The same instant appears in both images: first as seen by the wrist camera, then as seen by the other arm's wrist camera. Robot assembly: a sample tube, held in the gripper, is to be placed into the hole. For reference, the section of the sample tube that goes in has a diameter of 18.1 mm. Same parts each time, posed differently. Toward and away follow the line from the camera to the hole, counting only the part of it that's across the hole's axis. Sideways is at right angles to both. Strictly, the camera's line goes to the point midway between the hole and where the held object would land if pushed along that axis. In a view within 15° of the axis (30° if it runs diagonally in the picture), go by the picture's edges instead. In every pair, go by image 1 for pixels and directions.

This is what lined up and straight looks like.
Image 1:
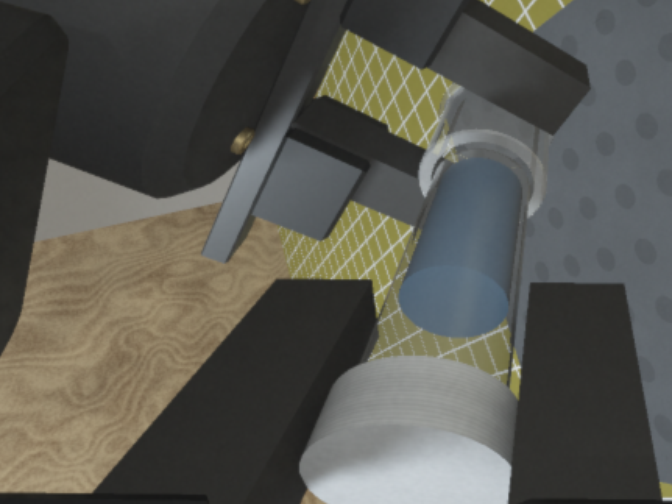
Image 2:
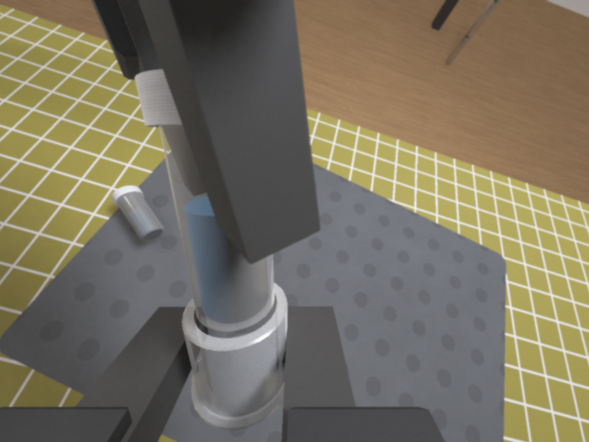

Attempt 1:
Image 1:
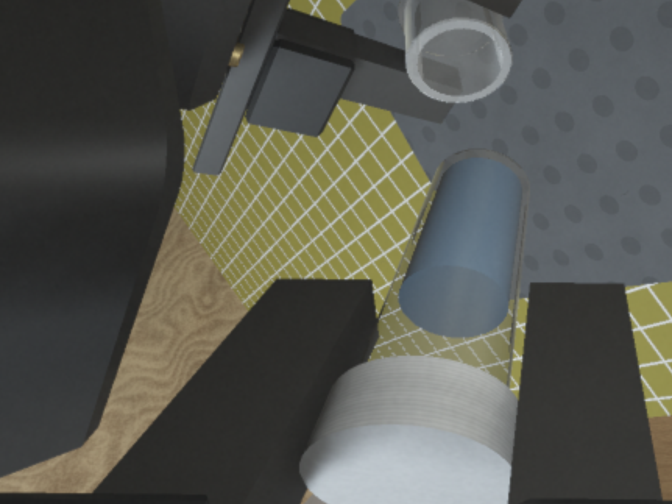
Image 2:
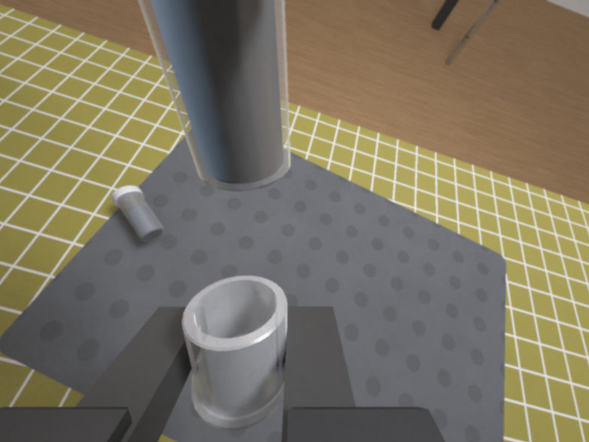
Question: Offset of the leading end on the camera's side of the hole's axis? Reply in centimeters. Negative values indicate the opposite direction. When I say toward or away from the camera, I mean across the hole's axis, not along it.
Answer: -0.5
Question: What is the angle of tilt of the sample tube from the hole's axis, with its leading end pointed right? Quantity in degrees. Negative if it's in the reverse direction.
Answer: 15.5
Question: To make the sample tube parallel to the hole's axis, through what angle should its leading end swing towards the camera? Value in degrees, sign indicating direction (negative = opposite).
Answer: 13.1

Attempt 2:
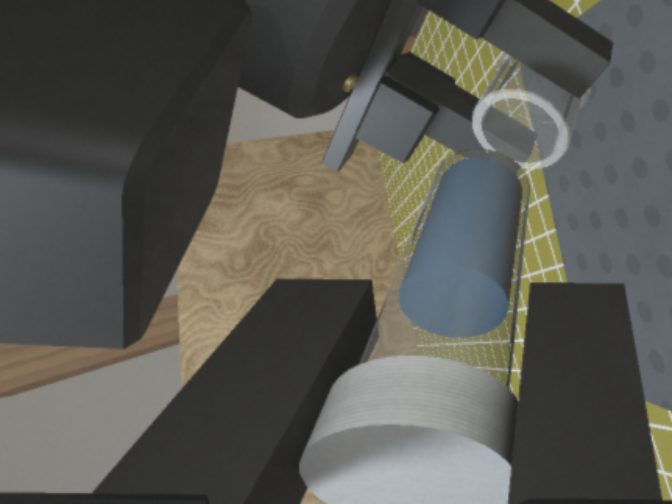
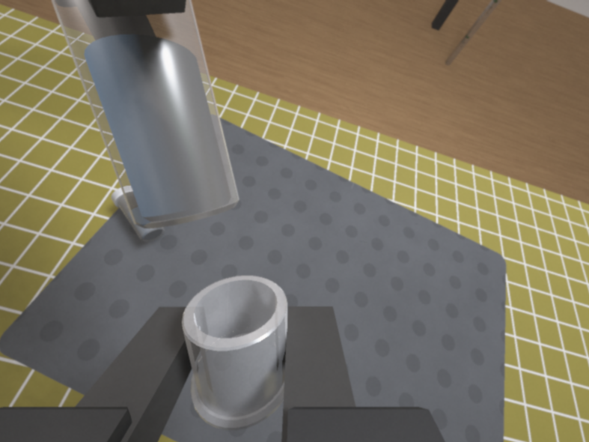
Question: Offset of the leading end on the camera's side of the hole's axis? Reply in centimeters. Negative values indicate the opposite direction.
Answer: 0.6
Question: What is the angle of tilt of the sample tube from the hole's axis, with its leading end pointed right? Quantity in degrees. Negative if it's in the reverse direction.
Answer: -8.2
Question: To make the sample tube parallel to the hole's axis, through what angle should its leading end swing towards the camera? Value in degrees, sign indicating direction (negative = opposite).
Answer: 9.2
